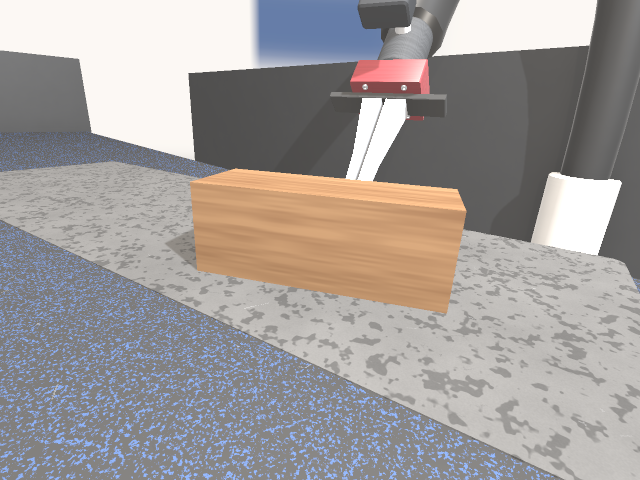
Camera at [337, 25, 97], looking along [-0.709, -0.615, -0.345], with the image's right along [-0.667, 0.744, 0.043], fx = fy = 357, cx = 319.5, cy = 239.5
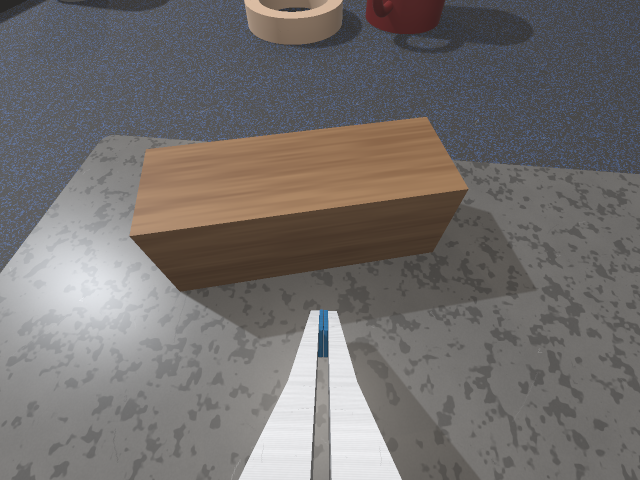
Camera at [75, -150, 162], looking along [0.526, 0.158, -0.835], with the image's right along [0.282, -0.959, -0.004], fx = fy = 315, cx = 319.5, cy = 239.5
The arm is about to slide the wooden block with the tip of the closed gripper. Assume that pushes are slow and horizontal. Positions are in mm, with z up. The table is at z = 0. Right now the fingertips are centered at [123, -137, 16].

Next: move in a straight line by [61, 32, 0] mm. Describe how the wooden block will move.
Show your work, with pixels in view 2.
The push goes from [323, 321] to [300, 210].
In view 2, it goes mostly up.
The center of mass is at [302, 205]. Projected to the push's height, it's at [303, 218].
The push's line passes through the center of mass.
Pushing up, through the center of mass, slides it with almost no turn.
Answer: It slides along with almost no turn.

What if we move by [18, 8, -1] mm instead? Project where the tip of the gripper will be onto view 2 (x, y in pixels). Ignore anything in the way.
[319, 285]

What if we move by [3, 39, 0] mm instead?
[249, 294]

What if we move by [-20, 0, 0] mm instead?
[310, 364]
